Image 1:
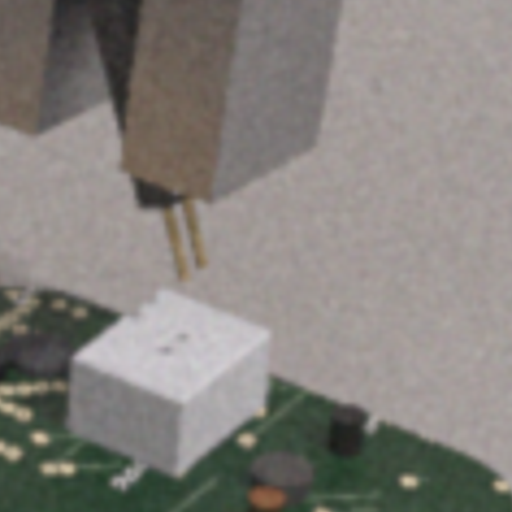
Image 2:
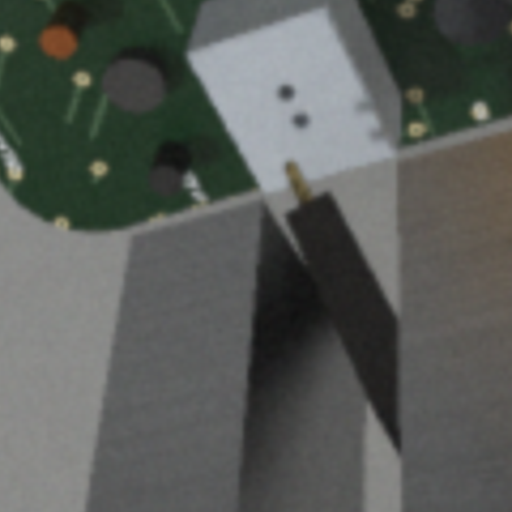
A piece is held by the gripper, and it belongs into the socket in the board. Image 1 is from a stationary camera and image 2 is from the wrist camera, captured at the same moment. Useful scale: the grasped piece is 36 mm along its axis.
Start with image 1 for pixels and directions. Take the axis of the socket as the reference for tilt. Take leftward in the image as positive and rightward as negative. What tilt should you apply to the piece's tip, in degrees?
17.3°

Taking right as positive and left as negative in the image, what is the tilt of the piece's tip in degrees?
17.3°

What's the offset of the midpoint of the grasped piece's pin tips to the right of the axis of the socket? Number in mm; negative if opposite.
1.7

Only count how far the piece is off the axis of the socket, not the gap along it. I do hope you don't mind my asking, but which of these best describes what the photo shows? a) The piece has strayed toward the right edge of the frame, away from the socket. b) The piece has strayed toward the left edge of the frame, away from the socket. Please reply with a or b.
a

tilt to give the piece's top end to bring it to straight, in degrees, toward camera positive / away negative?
+12.1°

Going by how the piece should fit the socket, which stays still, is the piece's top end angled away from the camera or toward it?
The top end is angled 12.1 degrees away from the camera.

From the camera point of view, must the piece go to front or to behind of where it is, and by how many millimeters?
To front, 2.5 mm

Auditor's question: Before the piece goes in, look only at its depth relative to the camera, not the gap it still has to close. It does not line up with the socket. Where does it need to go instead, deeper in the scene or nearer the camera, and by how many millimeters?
Nearer the camera, 2.5 mm
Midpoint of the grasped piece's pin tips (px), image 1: [193, 272]
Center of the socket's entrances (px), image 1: [172, 342]
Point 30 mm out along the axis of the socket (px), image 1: [191, 107]
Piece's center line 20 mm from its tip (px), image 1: [152, 103]
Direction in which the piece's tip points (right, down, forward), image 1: [0.28, 0.88, 0.39]
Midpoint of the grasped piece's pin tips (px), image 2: [297, 181]
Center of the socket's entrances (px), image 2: [294, 107]
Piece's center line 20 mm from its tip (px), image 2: [358, 304]
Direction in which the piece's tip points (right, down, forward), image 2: [-0.28, -0.52, 0.81]
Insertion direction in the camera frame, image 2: [0.06, -0.64, 0.77]
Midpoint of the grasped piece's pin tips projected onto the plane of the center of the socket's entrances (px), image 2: [305, 132]
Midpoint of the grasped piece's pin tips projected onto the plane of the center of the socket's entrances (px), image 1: [188, 331]

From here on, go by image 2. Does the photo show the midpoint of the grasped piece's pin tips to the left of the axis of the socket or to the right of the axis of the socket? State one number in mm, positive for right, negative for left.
1.4

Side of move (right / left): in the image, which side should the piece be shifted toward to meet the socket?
Left
